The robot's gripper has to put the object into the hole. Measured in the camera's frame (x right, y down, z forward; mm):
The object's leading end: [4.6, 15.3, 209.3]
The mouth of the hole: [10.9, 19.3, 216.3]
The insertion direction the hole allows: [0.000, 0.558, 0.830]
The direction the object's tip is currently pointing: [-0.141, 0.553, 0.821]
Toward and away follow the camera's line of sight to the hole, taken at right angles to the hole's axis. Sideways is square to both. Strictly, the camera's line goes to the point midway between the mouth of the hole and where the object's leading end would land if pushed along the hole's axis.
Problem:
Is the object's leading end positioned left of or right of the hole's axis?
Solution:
Left
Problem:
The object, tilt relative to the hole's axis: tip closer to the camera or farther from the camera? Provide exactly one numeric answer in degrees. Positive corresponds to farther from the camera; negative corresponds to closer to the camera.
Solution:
-1
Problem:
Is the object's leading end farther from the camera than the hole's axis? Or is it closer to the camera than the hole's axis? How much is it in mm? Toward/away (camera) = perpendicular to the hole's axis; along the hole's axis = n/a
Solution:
1 mm closer
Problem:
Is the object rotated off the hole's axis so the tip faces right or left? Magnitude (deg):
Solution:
8 deg left
